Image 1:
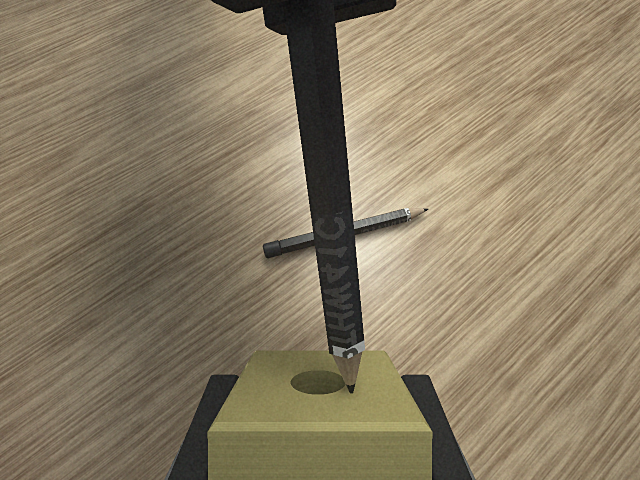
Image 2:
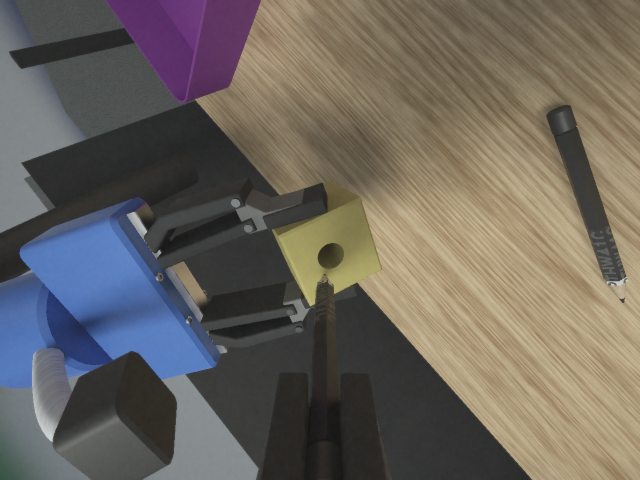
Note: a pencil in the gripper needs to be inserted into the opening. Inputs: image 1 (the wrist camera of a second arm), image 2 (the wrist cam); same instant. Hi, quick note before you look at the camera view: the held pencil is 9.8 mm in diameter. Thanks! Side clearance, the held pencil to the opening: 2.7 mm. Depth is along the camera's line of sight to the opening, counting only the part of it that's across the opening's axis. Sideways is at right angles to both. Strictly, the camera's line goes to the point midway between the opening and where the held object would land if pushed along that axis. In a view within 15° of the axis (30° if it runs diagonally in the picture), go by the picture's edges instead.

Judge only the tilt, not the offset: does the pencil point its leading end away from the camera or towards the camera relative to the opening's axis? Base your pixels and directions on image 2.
Away

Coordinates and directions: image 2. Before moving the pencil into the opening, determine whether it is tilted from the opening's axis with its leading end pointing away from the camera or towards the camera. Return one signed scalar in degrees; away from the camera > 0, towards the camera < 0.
11.7

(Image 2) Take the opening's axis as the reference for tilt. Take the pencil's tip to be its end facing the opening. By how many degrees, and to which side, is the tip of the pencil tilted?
15.6° to the right

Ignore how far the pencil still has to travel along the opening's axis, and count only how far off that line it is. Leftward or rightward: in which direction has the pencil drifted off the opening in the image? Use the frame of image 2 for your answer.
Leftward

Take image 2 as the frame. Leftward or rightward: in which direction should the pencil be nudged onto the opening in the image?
Rightward

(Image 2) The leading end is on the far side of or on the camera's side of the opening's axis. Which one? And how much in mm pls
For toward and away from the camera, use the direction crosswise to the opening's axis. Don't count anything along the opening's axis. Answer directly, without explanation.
Far side, 6.5 mm

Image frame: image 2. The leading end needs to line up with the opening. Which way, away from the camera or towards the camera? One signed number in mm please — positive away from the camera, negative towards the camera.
-6.5

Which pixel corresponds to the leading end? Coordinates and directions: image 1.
[351, 392]

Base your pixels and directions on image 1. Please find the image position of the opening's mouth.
[318, 381]

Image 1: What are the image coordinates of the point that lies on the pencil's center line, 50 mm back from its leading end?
[330, 201]

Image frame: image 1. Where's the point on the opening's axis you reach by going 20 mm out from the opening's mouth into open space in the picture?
[318, 309]

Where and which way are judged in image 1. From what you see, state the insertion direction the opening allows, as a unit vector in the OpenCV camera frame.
[0.00, 1.00, 0.01]

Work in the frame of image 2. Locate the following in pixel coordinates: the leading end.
[324, 274]

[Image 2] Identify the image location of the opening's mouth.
[331, 256]

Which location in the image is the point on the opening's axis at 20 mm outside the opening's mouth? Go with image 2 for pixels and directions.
[345, 272]

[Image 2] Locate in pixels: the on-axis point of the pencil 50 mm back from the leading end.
[324, 331]

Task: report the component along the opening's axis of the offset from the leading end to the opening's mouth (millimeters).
0.3 mm

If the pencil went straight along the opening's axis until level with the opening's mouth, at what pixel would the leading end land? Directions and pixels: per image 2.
[324, 274]

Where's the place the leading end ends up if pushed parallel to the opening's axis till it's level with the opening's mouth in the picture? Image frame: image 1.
[351, 393]
